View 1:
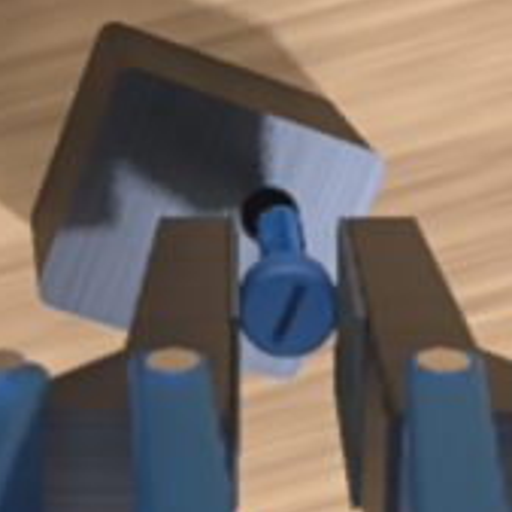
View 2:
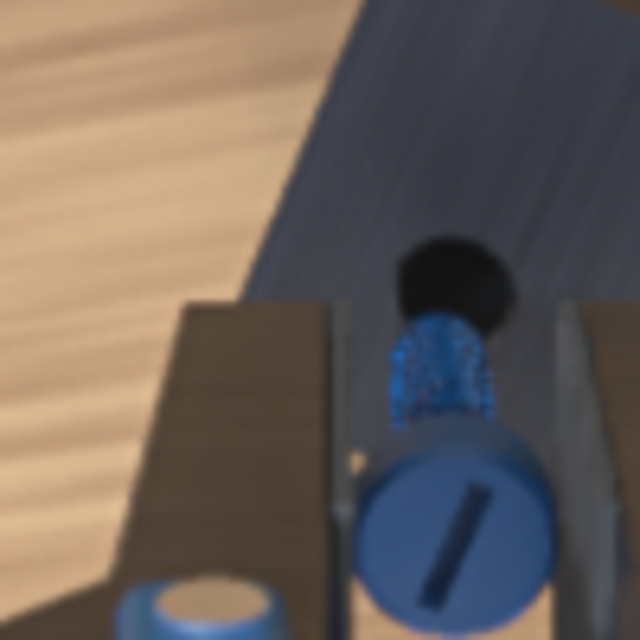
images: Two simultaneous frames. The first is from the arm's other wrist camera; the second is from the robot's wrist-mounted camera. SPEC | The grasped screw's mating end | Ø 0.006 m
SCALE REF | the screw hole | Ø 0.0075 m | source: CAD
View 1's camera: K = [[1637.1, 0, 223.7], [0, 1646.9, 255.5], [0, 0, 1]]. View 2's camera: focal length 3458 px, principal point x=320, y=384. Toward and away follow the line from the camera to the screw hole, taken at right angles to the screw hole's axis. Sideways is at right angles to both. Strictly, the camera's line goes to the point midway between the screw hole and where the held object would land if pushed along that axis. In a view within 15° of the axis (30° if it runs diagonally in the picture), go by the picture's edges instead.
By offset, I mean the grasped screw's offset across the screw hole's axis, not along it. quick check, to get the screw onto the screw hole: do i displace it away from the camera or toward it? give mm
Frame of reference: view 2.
toward the camera, 1.0 mm
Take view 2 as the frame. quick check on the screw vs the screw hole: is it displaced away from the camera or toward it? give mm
away from the camera, 1.0 mm
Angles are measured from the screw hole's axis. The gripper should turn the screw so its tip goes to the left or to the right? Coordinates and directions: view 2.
So the tip goes to the right.
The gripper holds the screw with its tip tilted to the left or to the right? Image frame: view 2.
The tip is tilted to the left.
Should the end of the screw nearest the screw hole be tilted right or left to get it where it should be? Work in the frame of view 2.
right
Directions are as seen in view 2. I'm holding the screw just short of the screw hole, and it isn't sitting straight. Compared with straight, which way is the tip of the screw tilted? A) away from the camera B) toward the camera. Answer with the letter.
A
